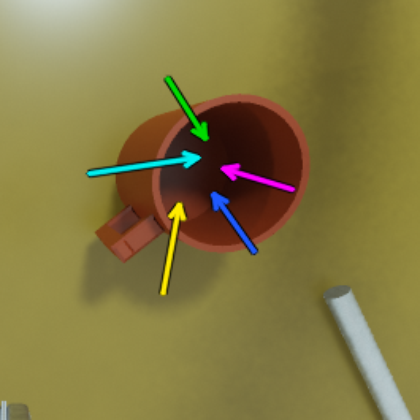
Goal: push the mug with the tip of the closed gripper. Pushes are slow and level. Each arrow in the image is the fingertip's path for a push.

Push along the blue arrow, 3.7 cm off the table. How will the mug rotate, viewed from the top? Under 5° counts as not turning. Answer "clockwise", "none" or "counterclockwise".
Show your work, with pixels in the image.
The push goes from (254, 251) to (214, 194).
In the image, it goes mostly up.
The center of mass is at (184, 180).
The push's line passes right of the center of mass.
Pushing up, right of the center of mass, turns it counterclockwise.
Answer: counterclockwise
